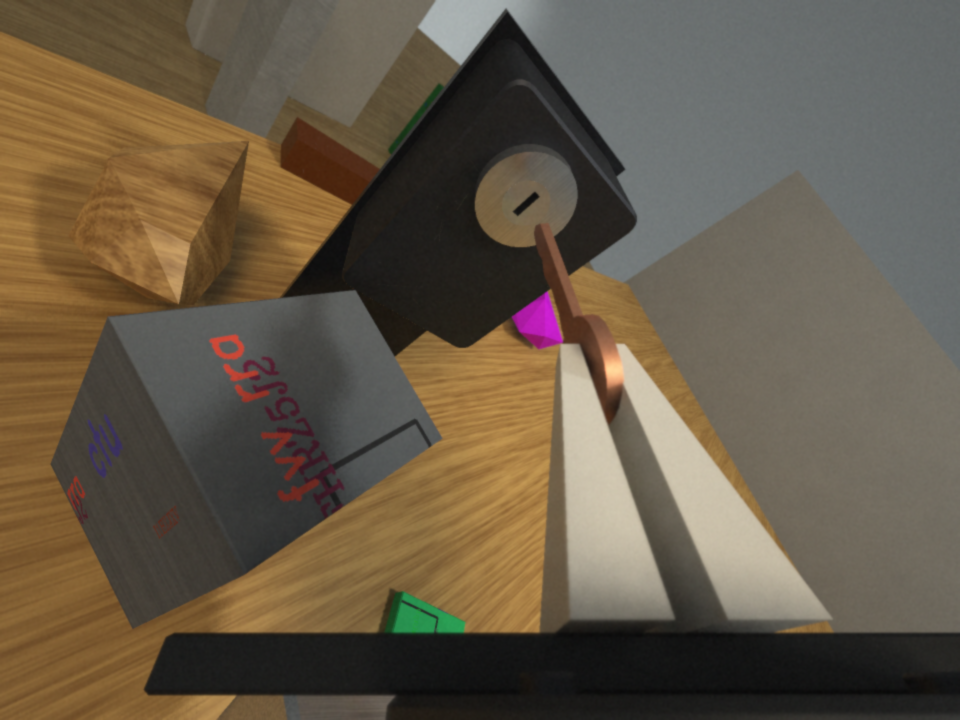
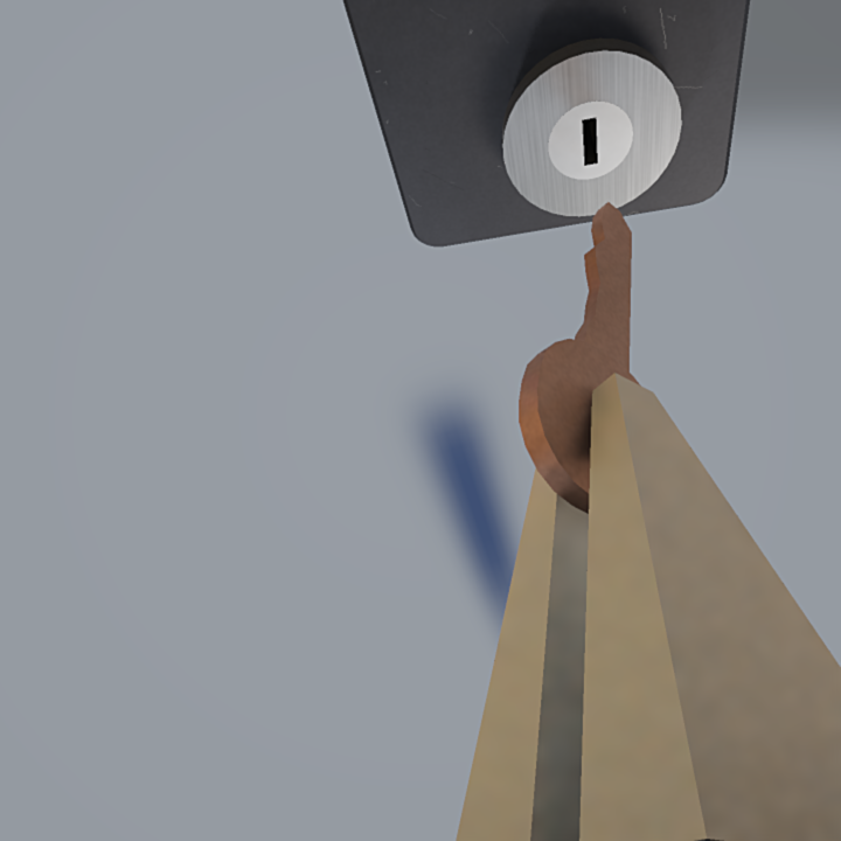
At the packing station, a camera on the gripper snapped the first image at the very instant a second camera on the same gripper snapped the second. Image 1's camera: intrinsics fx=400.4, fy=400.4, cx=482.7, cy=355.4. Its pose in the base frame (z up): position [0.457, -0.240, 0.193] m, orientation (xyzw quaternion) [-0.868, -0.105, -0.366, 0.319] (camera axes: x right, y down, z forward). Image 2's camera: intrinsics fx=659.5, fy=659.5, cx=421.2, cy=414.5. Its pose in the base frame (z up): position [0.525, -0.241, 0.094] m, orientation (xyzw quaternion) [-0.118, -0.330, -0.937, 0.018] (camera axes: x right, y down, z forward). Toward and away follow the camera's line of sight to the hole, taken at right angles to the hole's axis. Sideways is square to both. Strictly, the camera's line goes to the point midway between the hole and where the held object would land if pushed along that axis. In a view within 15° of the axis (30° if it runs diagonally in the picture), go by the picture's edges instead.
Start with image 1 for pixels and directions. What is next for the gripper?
Tilt the grasped part's rear end 4° left and 8° towards the camera, pivoting on its tip. Turn it 42° clockwise, as seen from its rear end. Shift the grasped part 0.0019 m left and 0.0021 m away from the camera. Then push it straight in.
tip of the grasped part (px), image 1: [538, 229]
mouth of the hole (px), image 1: [526, 204]
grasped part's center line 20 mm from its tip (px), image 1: [557, 283]
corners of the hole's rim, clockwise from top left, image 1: [512, 211], [534, 191], [540, 196], [517, 216]
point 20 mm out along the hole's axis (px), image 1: [534, 243]
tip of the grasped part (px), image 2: [608, 210]
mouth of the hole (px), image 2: [590, 142]
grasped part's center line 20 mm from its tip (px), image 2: [604, 292]
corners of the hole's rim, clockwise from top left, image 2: [581, 119], [596, 116], [598, 163], [584, 165]
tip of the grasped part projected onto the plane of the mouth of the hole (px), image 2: [596, 154]
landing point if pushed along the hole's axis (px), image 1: [530, 196]

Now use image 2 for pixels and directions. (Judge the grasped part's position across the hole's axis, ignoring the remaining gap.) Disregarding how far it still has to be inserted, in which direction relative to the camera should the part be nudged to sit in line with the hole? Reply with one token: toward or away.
toward

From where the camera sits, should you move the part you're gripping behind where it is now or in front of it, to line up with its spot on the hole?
In front
